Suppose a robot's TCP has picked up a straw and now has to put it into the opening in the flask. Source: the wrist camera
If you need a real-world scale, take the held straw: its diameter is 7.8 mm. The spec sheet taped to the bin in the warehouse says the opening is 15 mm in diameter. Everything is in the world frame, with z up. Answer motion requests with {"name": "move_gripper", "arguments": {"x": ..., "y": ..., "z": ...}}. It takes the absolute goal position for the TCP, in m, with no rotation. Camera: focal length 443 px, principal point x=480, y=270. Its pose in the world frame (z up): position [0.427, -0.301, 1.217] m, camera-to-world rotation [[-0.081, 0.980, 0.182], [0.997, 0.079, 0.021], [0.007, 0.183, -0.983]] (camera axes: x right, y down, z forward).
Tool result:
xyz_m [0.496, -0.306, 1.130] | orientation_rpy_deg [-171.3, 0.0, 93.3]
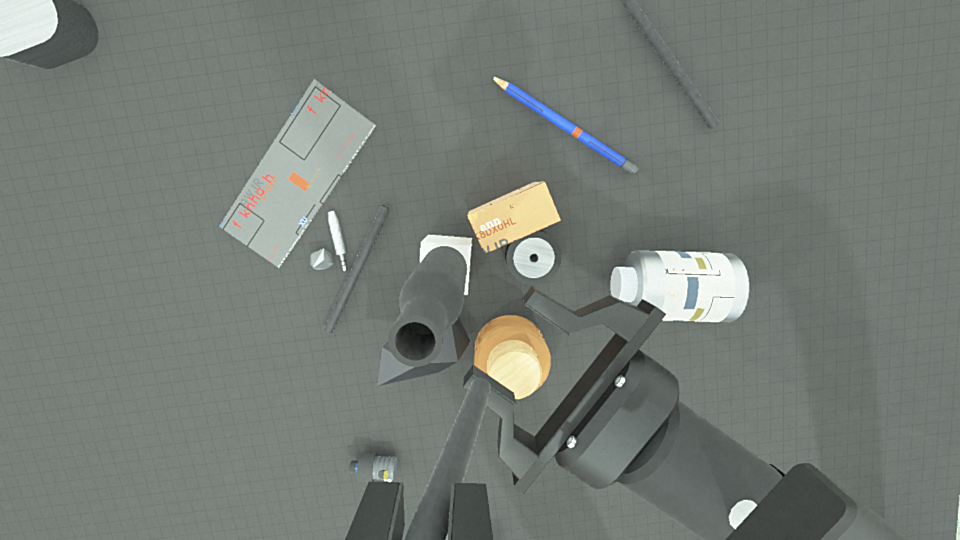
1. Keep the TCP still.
{"name": "move_gripper", "arguments": {"x": 0.496, "y": -0.306, "z": 1.130}}
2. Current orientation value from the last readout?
[-171.3, 0.0, 93.3]
